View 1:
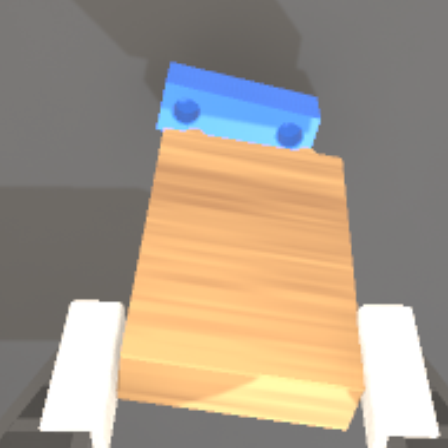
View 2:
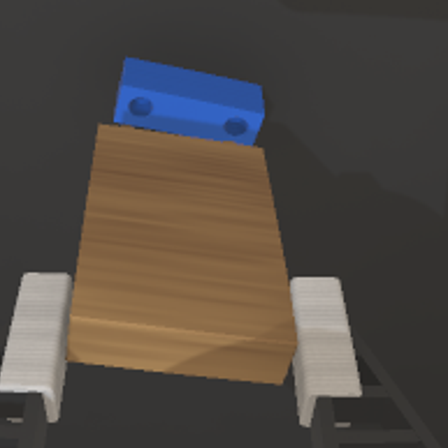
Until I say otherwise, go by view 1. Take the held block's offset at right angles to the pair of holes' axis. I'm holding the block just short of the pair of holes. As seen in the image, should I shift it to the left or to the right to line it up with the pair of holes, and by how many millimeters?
To the left, 2.8 mm
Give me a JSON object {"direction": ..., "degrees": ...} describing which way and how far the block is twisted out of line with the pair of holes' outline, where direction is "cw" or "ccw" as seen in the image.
{"direction": "ccw", "degrees": 4}
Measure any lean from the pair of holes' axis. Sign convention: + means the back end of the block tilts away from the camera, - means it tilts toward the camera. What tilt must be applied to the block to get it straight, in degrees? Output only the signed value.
-8
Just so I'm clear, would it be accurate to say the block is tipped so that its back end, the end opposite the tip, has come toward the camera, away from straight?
No
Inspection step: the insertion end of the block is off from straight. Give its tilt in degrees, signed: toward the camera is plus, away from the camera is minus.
8°
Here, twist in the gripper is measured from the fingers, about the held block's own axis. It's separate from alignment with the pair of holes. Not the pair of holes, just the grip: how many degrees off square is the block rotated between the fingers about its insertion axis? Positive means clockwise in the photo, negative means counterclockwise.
10°
